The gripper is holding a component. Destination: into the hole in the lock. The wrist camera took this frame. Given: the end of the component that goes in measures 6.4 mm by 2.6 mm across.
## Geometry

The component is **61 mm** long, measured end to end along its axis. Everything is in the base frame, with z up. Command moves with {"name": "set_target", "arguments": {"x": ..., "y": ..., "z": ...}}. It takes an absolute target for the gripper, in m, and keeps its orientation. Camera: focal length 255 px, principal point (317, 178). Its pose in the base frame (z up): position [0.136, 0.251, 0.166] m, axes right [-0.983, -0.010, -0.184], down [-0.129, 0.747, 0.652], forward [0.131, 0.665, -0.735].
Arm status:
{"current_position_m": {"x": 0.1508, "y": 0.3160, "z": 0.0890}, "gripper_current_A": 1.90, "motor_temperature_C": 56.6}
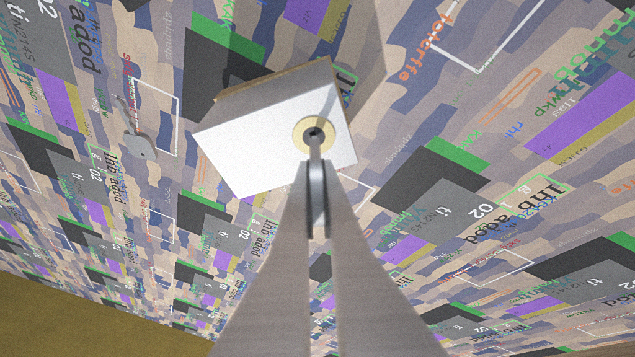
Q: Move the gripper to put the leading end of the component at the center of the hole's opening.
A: {"name": "set_target", "arguments": {"x": 0.1514, "y": 0.3167, "z": 0.0875}}
